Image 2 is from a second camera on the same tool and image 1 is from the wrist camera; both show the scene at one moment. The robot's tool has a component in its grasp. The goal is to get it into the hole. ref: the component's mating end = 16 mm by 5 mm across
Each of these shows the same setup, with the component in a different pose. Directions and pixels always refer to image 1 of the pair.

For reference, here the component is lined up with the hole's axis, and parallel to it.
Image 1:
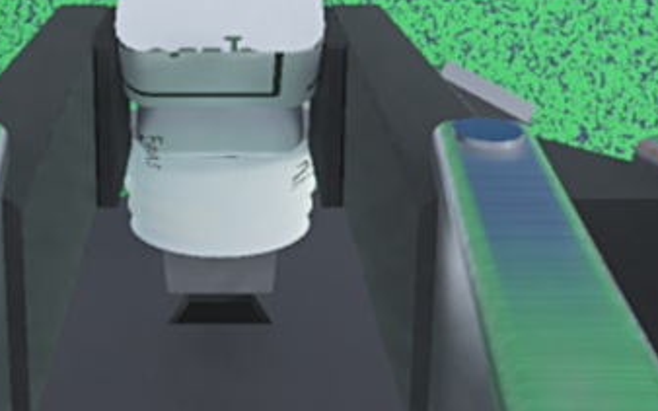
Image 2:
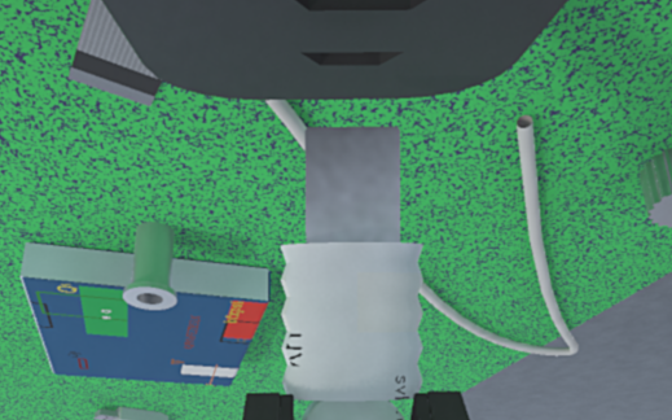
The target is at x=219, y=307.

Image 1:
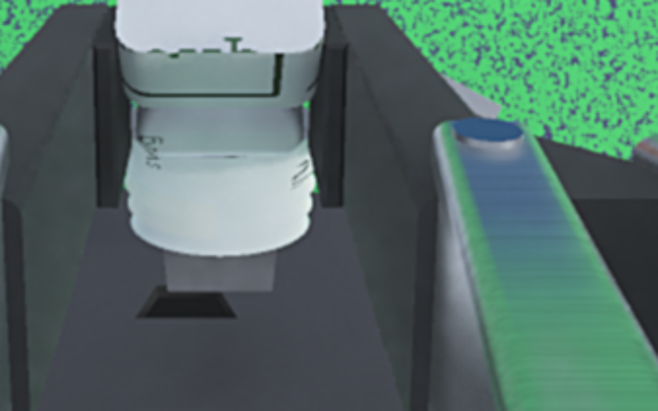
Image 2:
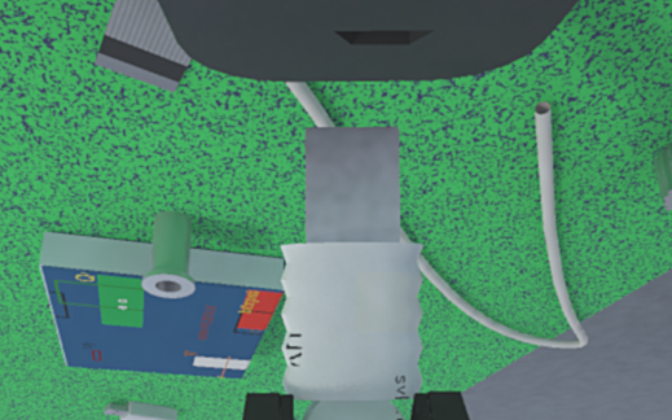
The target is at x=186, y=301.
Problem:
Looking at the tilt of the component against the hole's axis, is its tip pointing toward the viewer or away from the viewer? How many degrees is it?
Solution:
0.0°
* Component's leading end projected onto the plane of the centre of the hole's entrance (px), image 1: x=219, y=315

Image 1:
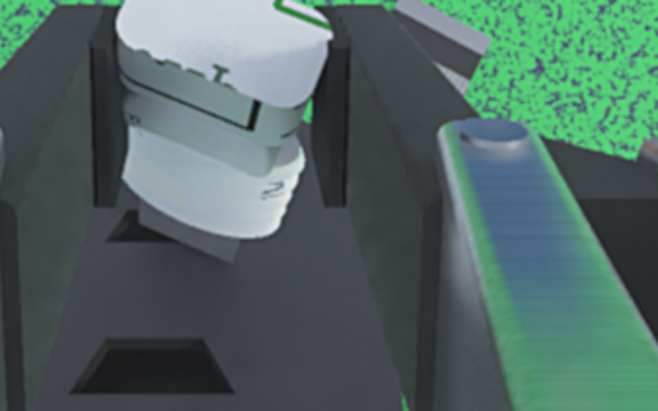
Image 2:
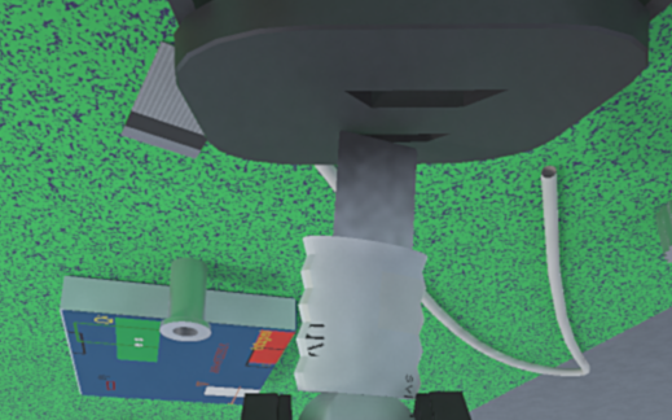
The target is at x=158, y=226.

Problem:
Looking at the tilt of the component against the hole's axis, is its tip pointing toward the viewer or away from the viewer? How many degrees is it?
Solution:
8.9° away
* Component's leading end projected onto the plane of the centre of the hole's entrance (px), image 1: x=191, y=233

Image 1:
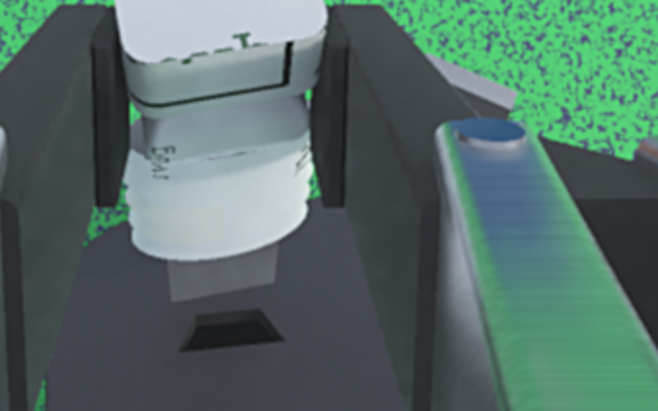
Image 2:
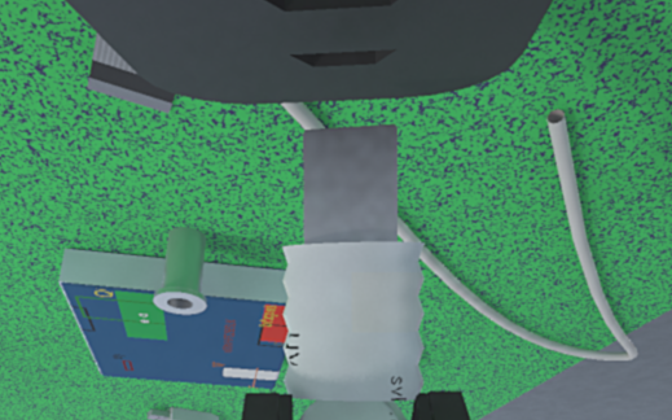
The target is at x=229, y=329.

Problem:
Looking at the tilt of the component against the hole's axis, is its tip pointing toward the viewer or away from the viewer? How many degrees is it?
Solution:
0.0°
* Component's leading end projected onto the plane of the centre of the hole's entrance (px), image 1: x=220, y=303

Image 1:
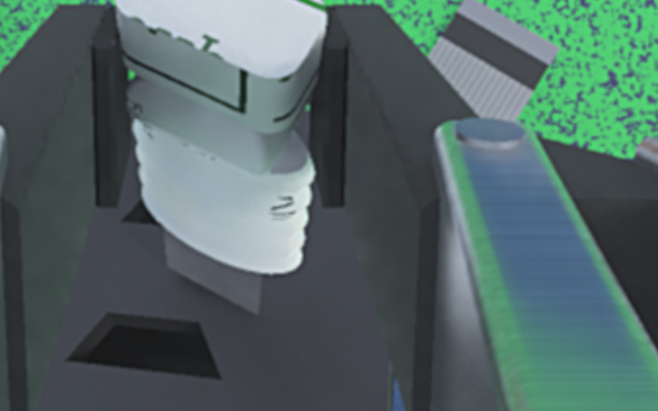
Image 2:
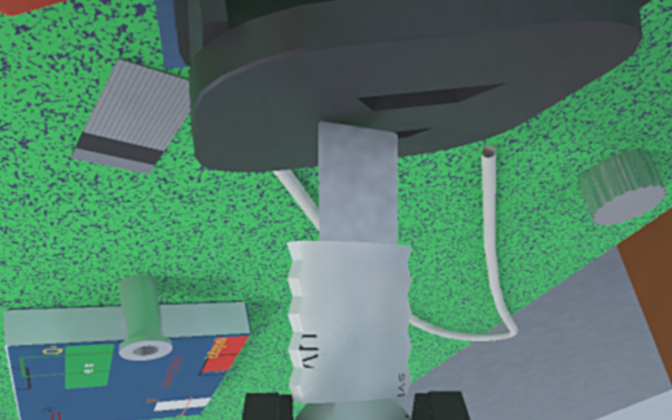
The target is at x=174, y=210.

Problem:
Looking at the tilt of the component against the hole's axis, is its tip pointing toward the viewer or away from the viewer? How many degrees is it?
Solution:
3.7° away
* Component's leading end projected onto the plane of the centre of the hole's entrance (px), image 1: x=220, y=280

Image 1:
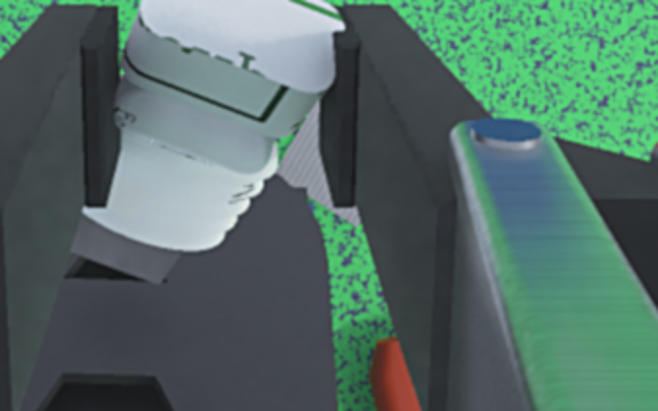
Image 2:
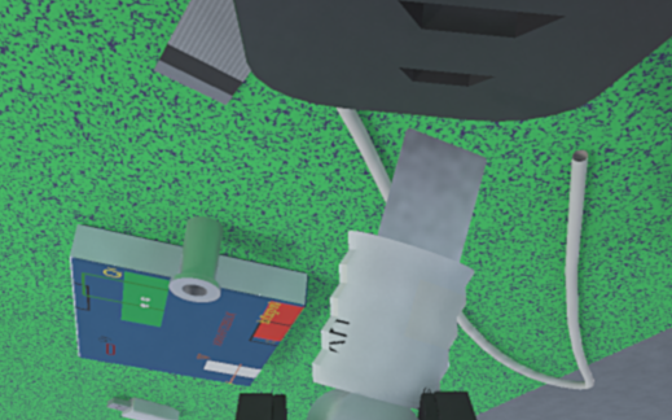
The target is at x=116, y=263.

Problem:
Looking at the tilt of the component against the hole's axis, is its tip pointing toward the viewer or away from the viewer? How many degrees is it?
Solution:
2.6° away
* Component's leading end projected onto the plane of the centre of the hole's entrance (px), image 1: x=114, y=284
